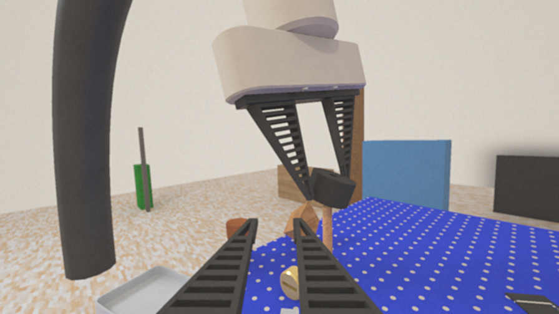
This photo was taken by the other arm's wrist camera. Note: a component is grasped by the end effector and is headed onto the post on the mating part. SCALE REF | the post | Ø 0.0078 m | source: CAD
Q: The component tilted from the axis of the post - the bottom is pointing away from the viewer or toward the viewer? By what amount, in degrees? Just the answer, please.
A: Away, 0.6 deg

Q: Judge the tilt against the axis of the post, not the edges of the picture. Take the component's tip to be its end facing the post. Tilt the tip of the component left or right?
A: Right

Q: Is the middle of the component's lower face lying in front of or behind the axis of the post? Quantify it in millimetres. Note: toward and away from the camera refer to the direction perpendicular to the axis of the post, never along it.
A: Hard to tell from this view: somewhere between 2.0 mm in front and 10.0 mm behind. A closer look or another angle would help.
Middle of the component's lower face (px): x=325, y=198
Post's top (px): x=327, y=206
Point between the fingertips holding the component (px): x=329, y=190
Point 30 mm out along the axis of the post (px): x=326, y=170
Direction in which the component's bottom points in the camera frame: [-0.30, 0.94, 0.17]
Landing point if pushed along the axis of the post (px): x=325, y=205
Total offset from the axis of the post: 1.4 mm
